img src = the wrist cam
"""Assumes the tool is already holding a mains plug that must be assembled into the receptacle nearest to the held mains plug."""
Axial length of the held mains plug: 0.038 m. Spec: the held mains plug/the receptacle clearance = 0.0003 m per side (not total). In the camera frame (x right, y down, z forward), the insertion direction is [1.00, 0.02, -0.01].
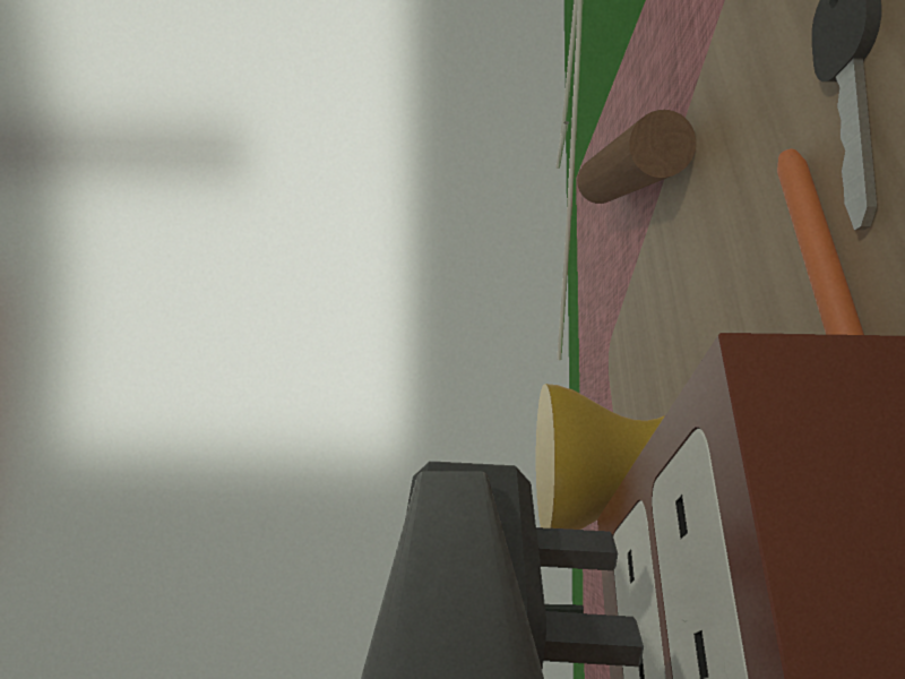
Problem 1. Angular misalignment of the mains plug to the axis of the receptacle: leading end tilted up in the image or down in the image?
down
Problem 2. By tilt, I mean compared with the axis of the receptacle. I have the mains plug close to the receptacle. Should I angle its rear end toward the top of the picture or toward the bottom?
Bottom
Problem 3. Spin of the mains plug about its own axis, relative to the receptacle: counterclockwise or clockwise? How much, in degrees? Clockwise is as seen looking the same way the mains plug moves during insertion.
counterclockwise, 39 degrees
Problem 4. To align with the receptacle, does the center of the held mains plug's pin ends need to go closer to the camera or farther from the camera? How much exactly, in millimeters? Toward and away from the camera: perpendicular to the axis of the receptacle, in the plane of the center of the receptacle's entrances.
closer, 3.5 mm
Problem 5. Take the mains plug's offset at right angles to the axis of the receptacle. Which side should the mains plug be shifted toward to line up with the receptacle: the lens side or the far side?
the lens side
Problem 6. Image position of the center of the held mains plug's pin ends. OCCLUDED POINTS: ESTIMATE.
[625, 592]
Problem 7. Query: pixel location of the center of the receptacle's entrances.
[690, 582]
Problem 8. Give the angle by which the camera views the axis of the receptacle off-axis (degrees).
72 degrees
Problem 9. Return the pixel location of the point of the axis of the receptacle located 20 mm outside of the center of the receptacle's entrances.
[570, 579]
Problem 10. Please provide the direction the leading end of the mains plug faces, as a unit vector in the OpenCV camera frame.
[1.00, 0.05, -0.03]
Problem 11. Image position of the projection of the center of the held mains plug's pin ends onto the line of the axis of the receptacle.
[630, 581]
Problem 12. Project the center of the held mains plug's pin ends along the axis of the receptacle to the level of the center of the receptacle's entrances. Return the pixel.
[685, 593]
